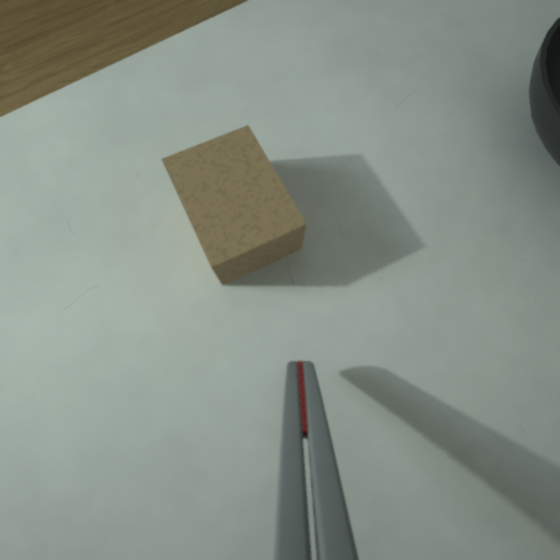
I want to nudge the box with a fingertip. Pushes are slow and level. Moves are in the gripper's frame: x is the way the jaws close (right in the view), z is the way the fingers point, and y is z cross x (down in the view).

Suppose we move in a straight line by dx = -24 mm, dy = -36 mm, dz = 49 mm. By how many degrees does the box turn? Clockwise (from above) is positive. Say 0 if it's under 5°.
0
